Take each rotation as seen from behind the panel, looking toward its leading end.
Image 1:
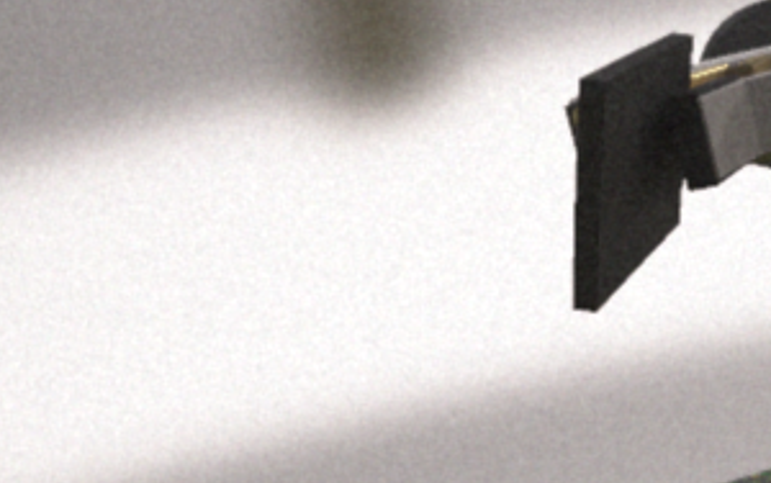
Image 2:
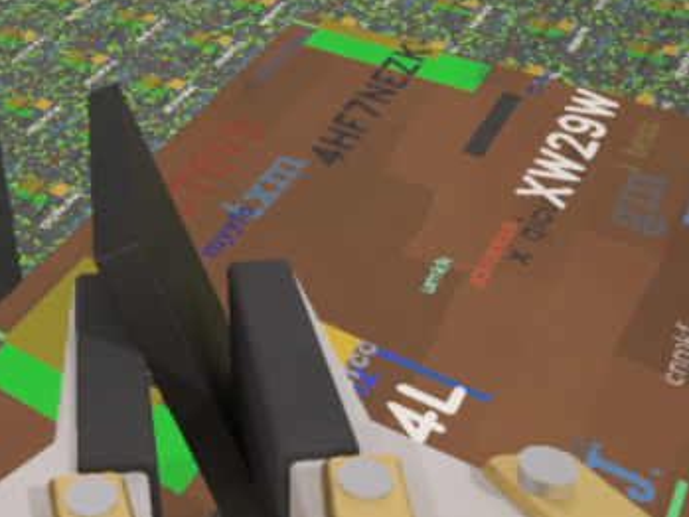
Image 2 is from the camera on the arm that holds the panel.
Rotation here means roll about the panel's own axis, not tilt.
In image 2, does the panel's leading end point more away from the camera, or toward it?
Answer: away

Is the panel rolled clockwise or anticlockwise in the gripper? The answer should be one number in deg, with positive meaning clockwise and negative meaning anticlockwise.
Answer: -20

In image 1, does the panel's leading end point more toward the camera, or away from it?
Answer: toward
